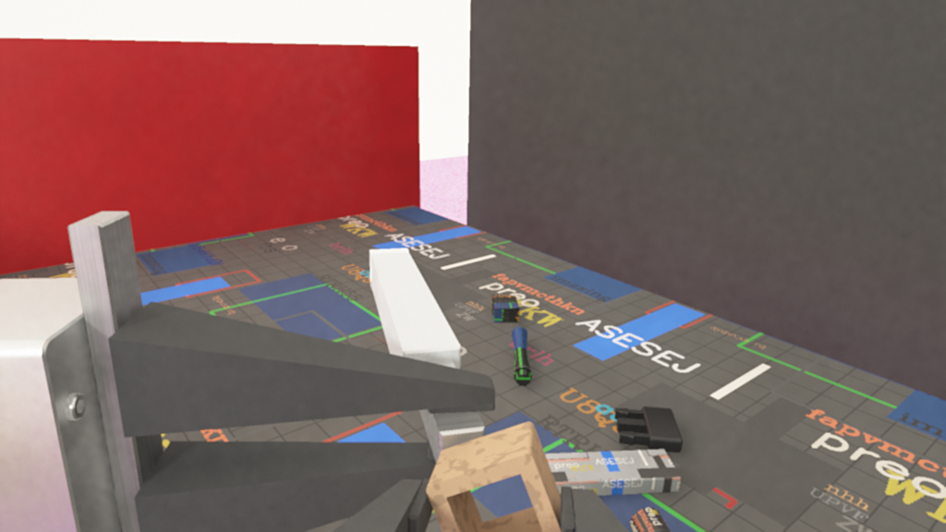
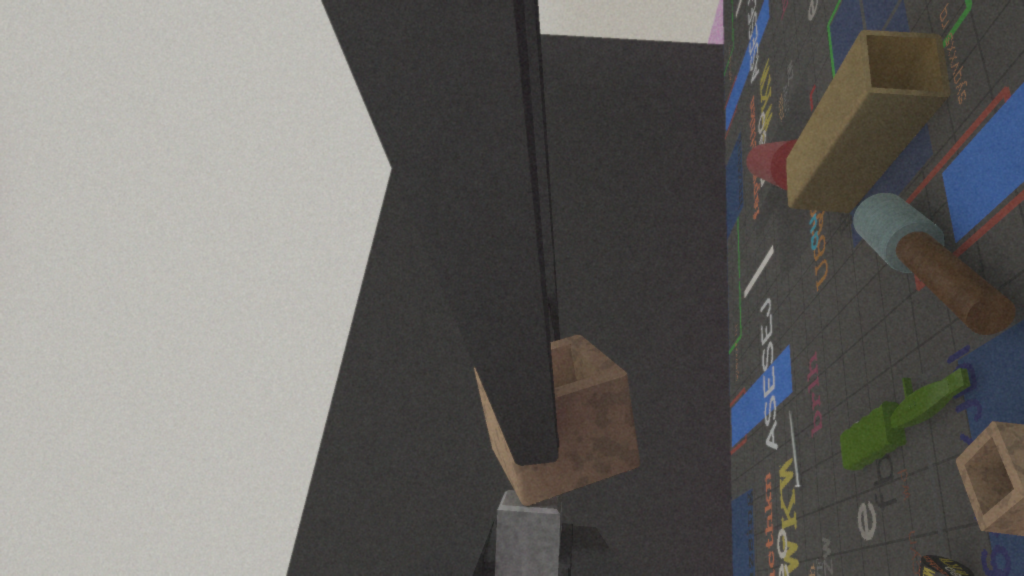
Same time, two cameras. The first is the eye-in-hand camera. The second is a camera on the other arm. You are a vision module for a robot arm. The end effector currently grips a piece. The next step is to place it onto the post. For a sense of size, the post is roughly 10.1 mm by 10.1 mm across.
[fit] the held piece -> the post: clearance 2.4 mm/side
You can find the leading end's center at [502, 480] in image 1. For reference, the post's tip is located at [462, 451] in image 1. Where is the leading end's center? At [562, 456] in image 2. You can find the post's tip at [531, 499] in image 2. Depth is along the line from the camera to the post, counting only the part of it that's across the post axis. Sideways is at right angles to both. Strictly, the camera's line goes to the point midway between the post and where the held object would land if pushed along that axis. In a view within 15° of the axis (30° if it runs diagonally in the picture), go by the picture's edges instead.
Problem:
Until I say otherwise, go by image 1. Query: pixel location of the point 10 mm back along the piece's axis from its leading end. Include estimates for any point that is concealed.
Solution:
[499, 503]

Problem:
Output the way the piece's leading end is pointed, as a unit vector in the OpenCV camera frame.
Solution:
[0.11, -0.10, 0.99]

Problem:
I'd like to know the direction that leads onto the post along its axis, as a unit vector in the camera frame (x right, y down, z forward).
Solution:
[-0.24, -0.28, 0.93]

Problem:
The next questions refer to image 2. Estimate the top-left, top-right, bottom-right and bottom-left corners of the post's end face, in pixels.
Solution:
[508, 489], [558, 493], [556, 508], [501, 504]

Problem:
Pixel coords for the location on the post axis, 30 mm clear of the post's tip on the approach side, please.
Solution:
[538, 319]

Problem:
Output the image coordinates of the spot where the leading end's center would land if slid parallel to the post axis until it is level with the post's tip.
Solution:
[560, 488]

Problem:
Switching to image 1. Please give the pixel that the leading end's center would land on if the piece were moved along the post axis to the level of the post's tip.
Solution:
[495, 465]

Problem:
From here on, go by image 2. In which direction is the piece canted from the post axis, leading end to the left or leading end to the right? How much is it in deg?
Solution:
11.6° right

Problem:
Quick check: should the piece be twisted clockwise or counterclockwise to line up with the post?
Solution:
clockwise

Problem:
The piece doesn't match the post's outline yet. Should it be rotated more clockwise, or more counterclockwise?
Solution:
It should be rotated more clockwise.

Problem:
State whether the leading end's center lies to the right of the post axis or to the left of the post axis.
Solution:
right

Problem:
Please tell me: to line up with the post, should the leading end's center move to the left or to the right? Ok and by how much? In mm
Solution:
5.0 mm left

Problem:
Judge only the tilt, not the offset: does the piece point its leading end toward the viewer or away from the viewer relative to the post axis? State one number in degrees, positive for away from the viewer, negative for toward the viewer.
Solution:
20.0

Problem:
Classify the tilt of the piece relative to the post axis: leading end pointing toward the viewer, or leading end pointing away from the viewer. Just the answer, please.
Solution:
away

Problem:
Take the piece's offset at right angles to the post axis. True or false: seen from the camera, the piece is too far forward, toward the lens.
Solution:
False

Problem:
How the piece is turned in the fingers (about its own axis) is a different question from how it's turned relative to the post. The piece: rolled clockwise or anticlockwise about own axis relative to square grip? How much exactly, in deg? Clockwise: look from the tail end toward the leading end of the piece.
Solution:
21.2° anticlockwise
